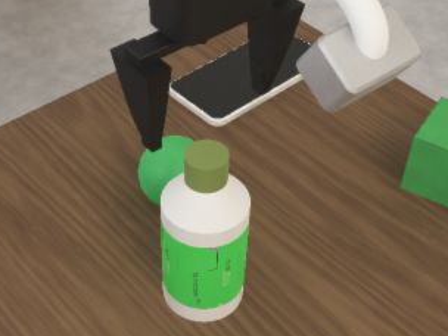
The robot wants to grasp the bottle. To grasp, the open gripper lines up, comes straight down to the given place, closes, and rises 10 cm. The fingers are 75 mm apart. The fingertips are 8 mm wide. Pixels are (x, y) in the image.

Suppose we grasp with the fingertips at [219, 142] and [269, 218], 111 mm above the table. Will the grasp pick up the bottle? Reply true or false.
false
